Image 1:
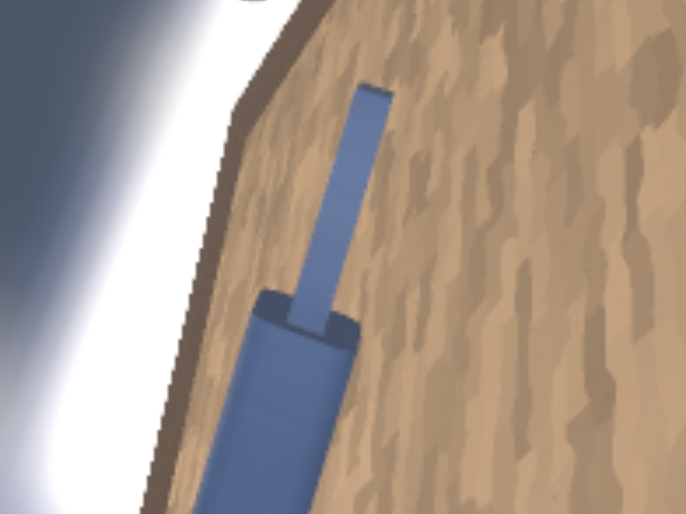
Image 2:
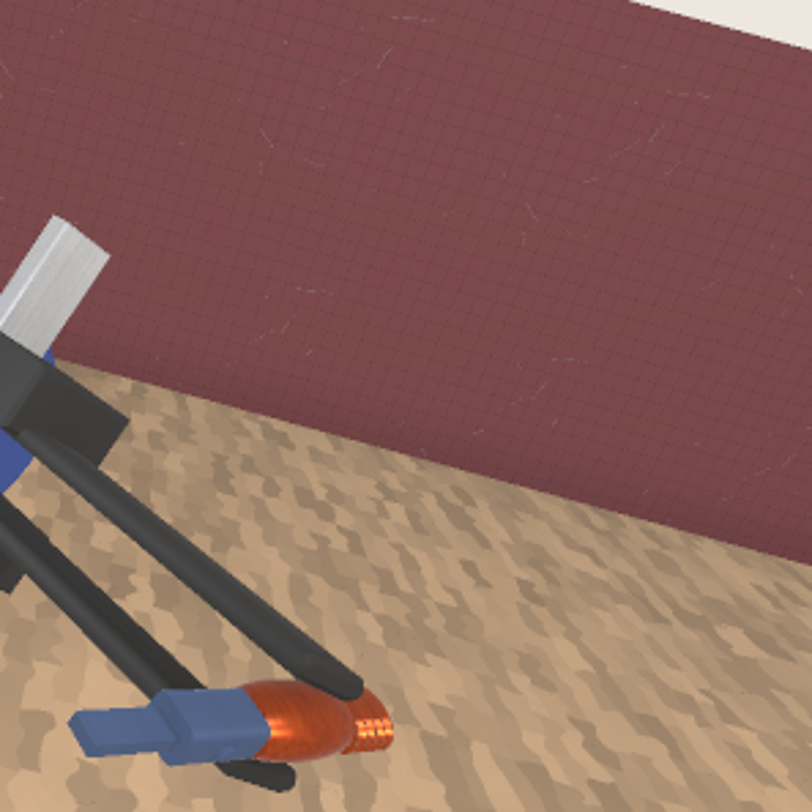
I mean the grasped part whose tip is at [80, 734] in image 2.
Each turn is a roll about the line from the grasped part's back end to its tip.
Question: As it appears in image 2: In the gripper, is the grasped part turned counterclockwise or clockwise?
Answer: clockwise
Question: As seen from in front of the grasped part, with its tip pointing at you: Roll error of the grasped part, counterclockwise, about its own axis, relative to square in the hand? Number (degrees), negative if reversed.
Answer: -14
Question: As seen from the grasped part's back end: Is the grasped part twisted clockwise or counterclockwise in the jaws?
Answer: counterclockwise
